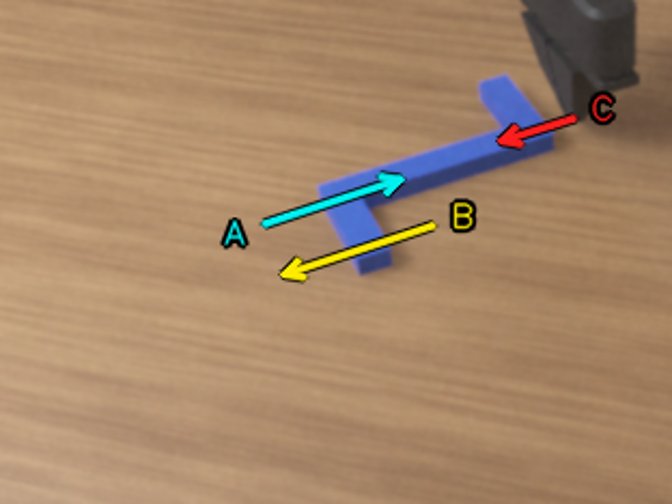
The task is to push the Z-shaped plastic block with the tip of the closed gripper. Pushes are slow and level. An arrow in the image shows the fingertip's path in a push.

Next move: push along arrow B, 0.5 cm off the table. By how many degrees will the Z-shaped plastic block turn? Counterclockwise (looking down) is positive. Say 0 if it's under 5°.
-15
